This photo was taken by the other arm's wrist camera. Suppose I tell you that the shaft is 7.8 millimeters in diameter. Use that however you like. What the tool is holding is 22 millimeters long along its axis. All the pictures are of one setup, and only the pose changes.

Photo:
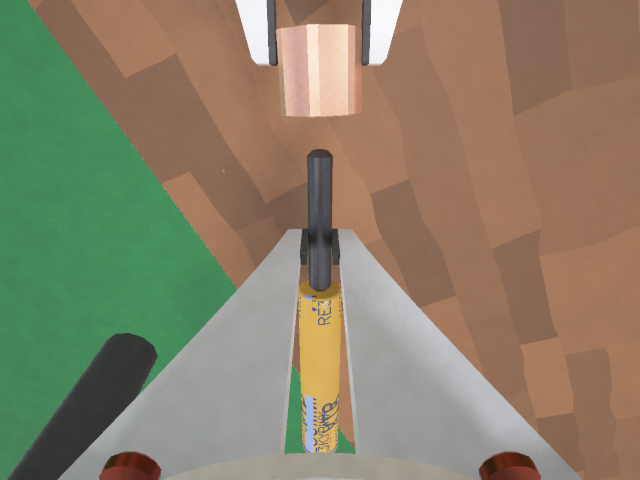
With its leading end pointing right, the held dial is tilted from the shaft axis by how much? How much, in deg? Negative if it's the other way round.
1.8

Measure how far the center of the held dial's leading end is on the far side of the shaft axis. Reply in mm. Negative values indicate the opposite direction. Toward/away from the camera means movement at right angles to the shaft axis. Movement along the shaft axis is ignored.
4.4

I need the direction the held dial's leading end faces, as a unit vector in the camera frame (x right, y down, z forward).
[0.03, 0.92, 0.39]

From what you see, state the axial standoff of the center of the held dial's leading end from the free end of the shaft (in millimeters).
10.0

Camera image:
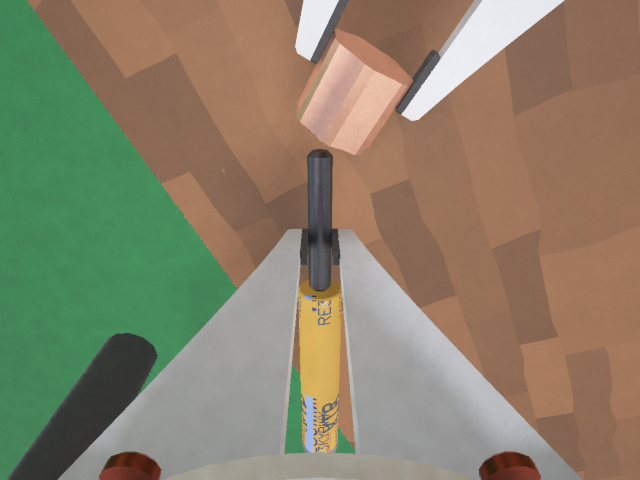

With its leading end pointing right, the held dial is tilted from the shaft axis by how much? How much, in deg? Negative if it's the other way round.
-28.0

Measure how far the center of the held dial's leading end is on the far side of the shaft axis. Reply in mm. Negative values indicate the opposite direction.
-1.2

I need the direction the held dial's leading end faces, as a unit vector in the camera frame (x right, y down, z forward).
[-0.47, 0.65, 0.60]

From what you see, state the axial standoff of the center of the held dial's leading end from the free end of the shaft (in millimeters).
6.6

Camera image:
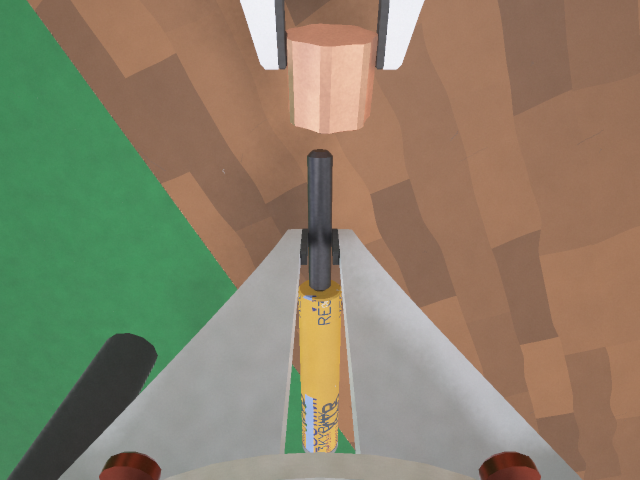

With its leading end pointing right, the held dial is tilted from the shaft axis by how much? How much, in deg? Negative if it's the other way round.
-1.1

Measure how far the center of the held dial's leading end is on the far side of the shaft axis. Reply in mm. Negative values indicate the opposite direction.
2.9

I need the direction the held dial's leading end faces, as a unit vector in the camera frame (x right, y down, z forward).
[-0.02, 0.75, 0.66]

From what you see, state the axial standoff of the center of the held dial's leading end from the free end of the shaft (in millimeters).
9.5

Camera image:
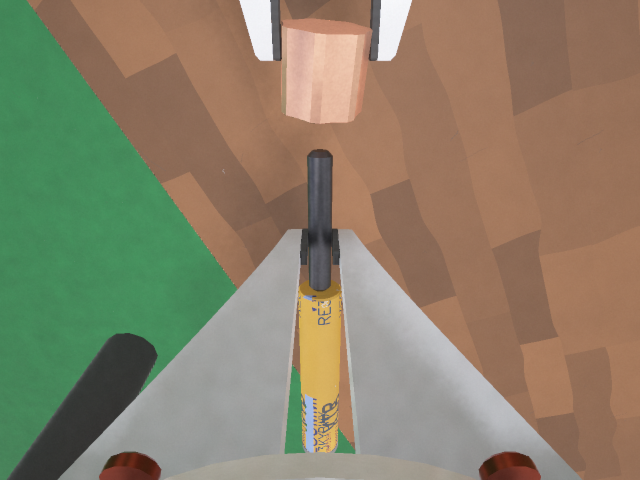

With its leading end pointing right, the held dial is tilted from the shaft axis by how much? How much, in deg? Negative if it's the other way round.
-4.0

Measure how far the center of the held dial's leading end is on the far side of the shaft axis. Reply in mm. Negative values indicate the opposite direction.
4.3

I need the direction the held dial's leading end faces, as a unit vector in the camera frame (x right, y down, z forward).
[-0.07, 0.79, 0.61]

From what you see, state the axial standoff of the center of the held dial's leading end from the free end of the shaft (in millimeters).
11.2

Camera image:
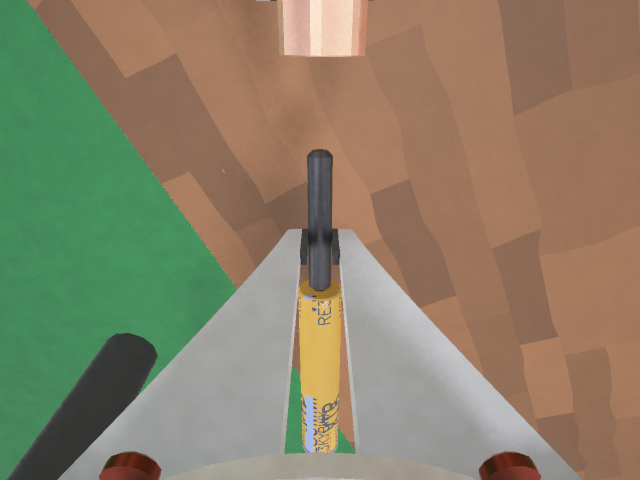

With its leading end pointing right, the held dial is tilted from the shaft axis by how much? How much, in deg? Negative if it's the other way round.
-0.5

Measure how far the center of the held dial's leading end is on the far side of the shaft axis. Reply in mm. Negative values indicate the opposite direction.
3.3

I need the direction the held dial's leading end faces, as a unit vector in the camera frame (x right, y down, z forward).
[-0.01, 0.88, 0.47]

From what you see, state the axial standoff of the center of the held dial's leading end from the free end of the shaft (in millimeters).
25.7

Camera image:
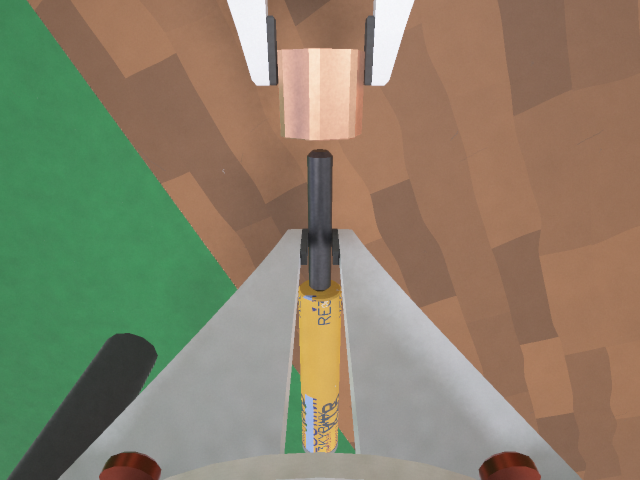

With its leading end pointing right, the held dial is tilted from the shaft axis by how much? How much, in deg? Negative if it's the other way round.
0.0

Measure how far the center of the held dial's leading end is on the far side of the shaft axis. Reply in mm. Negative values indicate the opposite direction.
0.0

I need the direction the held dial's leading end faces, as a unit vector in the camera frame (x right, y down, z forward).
[0.00, 0.91, 0.41]

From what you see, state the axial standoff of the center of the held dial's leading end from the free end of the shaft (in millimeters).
4.7

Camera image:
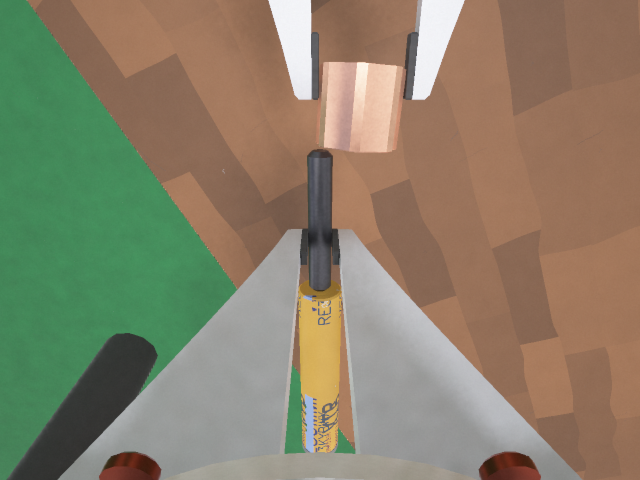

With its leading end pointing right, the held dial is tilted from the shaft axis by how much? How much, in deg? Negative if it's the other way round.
-3.4

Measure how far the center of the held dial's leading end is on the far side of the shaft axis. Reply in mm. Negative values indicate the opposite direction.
0.6

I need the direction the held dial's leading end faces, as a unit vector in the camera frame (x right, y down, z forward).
[-0.06, 0.93, 0.36]

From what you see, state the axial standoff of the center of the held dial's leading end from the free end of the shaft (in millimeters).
1.0

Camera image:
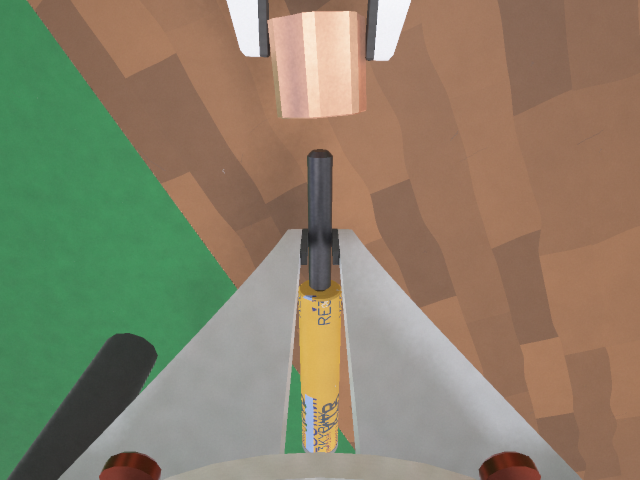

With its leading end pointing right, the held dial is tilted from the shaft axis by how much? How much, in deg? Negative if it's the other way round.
3.7

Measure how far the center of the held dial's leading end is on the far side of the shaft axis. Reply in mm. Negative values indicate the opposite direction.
-7.9

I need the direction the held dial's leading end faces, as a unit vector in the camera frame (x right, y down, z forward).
[0.06, 0.92, 0.39]

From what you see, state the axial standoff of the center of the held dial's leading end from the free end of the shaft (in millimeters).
11.1
